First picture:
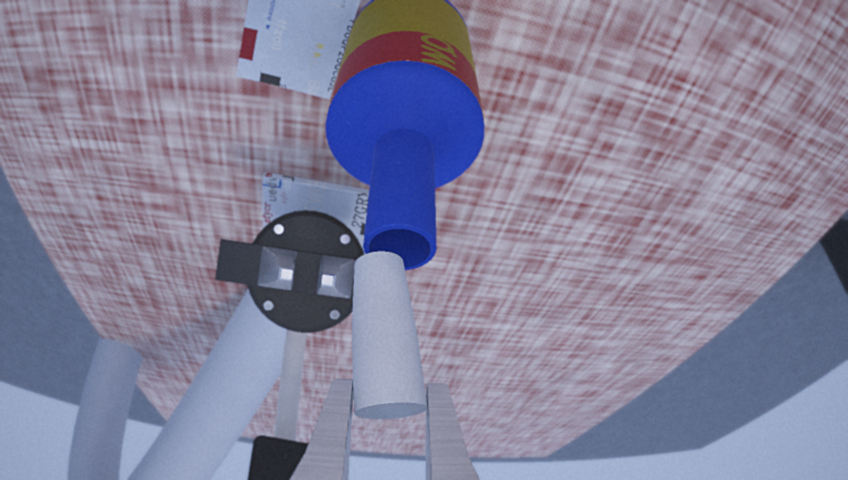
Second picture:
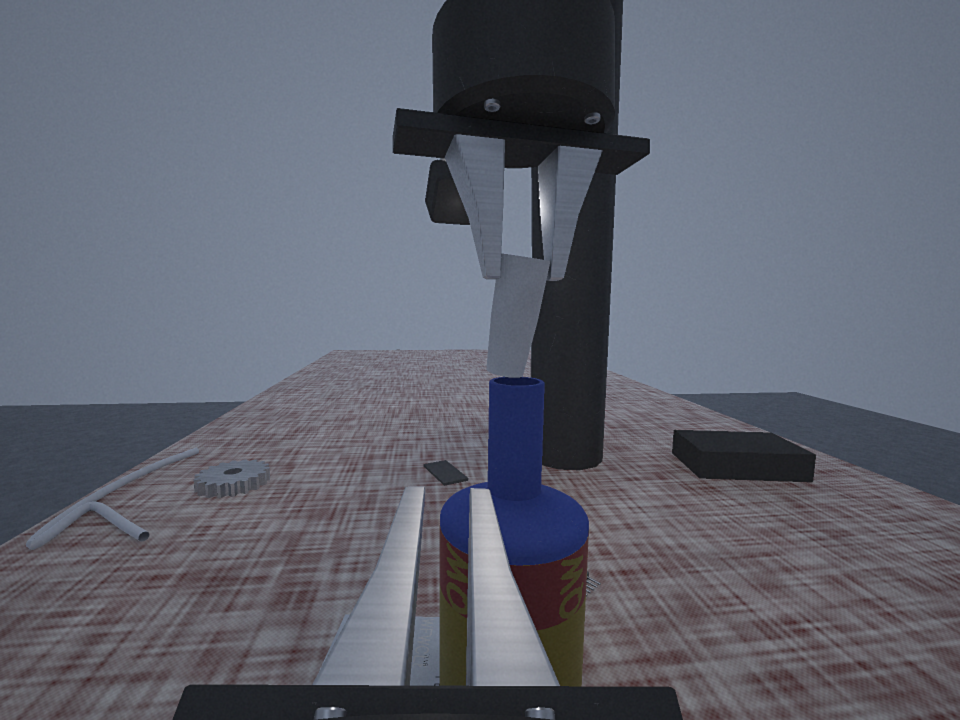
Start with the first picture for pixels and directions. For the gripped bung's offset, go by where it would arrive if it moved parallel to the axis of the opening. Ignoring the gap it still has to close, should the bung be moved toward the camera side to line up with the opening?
Yes

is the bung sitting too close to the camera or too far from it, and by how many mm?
too far from the camera, 2.5 mm

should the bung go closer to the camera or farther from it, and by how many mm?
closer to the camera, 2.5 mm

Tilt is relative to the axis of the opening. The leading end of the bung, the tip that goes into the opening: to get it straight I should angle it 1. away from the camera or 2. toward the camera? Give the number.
1

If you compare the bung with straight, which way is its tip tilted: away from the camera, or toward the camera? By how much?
Toward the camera, 7 degrees

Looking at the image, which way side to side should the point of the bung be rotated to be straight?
Right

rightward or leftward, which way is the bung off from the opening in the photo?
leftward
